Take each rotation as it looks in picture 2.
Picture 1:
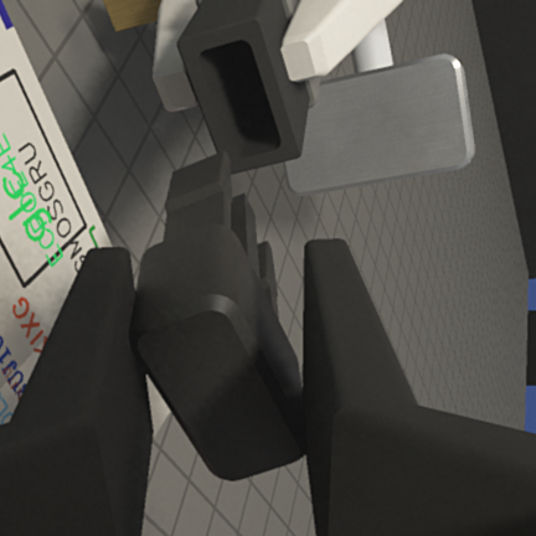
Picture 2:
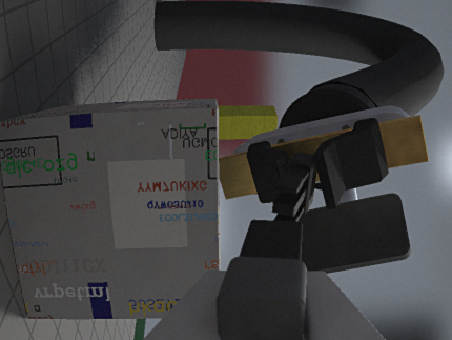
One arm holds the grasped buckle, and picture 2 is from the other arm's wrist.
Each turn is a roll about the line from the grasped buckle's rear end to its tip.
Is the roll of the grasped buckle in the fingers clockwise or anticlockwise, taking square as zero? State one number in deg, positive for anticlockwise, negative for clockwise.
-21.4
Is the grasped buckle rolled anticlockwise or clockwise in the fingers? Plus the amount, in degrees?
clockwise, 21.4°
